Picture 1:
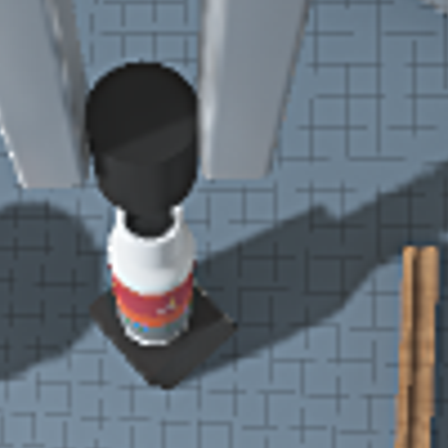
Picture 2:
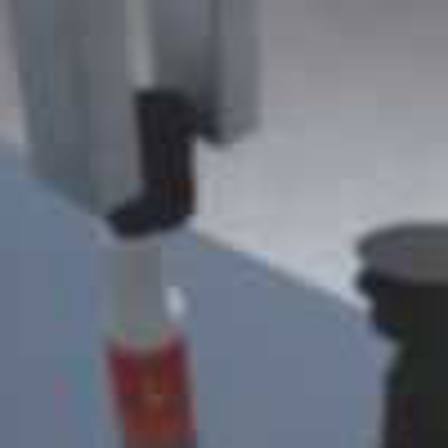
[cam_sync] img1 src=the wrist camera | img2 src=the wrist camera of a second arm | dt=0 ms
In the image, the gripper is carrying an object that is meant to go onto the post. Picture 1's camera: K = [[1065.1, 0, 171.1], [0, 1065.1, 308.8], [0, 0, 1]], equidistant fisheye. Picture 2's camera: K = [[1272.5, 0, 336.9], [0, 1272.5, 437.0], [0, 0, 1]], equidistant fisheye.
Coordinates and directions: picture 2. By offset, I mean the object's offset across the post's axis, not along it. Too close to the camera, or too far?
Too close.

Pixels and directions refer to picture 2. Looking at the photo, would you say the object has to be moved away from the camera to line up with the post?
Yes

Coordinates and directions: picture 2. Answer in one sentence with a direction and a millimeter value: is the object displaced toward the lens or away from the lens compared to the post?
It is displaced 4.4 mm toward the lens.

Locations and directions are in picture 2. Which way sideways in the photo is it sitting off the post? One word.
right

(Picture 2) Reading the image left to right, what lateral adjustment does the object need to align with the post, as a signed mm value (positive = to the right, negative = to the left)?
-3.6 mm
